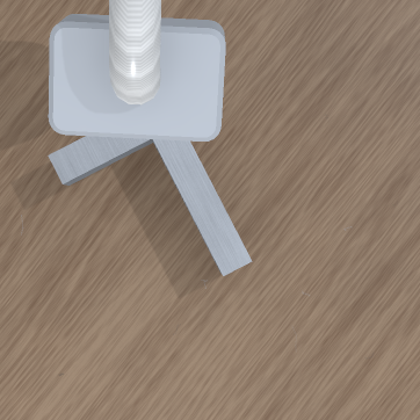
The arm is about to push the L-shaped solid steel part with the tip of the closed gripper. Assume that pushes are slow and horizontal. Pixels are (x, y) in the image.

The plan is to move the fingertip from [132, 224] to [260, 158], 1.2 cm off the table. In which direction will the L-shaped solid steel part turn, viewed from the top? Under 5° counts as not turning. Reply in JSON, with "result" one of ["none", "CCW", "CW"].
{"result": "CCW"}
